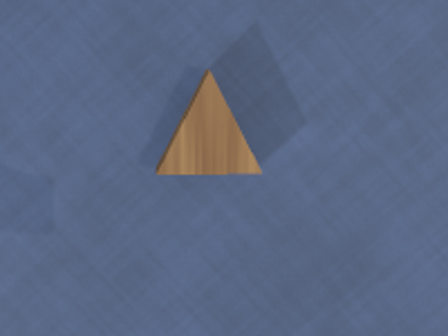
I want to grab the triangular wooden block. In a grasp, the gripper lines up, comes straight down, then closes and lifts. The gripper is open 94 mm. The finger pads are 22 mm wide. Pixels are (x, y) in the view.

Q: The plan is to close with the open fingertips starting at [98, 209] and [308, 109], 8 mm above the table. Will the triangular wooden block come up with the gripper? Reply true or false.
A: true
